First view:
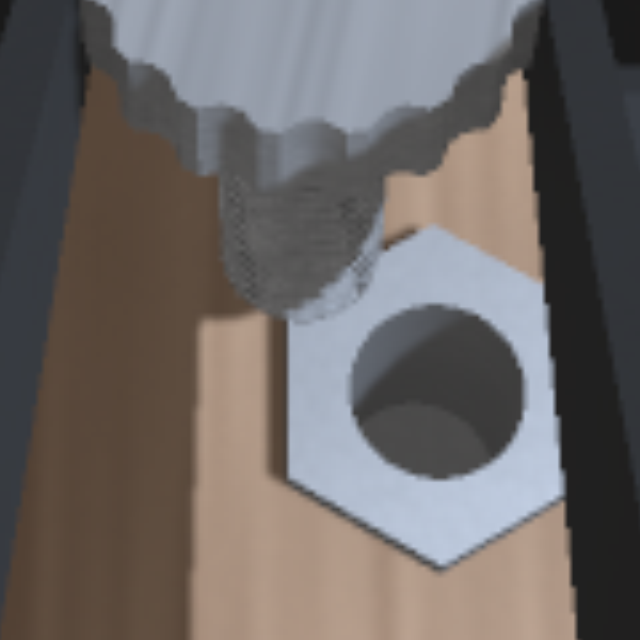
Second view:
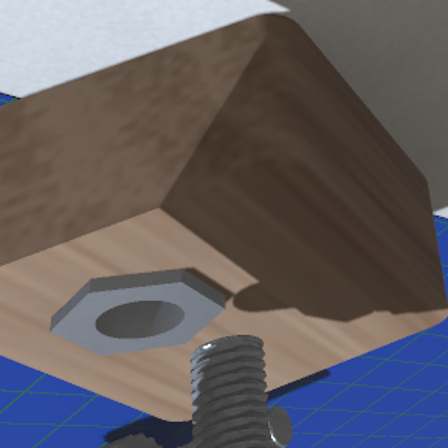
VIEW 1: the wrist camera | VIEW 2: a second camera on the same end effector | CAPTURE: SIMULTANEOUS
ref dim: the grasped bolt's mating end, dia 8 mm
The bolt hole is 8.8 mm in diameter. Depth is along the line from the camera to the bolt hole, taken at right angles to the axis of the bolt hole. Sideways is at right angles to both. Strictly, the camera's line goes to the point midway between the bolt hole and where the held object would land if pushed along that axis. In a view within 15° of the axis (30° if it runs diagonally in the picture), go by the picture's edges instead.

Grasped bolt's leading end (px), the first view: [300, 249]
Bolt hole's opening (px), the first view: [437, 390]
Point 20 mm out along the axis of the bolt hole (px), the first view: [466, 273]
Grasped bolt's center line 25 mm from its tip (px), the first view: [308, 20]
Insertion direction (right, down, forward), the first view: [-0.01, 0.44, 0.90]
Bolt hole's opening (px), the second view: [140, 320]
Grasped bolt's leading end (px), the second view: [227, 348]
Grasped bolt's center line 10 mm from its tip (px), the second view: [232, 434]
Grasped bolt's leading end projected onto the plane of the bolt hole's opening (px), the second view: [227, 315]
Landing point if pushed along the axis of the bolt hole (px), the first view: [299, 275]
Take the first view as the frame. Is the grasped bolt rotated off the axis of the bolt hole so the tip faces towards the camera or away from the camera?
Towards
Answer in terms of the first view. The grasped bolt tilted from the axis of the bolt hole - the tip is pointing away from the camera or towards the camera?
Towards
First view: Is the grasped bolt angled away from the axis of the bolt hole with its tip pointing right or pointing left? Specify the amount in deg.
Right, 1°
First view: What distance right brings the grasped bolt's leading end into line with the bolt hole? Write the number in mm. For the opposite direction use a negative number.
7.7
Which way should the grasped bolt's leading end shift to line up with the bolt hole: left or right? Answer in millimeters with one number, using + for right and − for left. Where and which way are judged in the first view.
7.7
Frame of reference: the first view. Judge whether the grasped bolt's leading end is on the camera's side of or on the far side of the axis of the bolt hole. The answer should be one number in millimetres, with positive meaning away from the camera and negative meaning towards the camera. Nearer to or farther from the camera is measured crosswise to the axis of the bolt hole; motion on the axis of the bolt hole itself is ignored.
4.7
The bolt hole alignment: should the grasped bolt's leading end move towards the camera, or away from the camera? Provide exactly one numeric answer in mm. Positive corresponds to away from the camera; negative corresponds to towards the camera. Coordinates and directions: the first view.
-4.7
